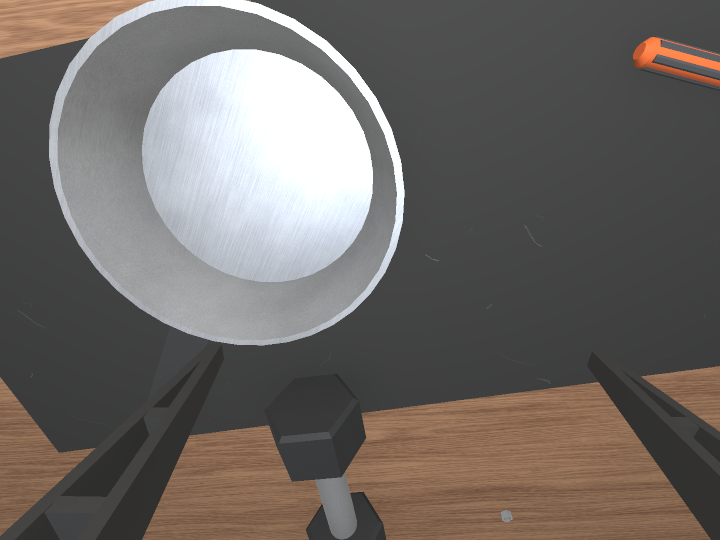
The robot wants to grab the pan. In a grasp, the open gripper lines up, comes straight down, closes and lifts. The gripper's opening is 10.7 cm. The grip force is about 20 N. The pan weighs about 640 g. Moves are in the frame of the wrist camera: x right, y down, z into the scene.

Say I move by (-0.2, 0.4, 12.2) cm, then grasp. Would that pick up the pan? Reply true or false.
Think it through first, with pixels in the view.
Open fingertips: (292, 315) and (465, 318)
Their height above the table: 3.1 cm
Way in: a finger hits the pan at (278, 342).
Answer: false

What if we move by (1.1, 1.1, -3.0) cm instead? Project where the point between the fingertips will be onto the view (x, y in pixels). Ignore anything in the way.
(475, 439)

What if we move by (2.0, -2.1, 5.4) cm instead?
(437, 279)

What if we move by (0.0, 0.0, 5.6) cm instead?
(390, 326)

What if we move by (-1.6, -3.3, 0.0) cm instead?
(350, 242)

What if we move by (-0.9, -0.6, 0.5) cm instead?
(375, 332)

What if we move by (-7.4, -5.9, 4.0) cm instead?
(208, 183)

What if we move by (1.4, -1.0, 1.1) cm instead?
(445, 316)
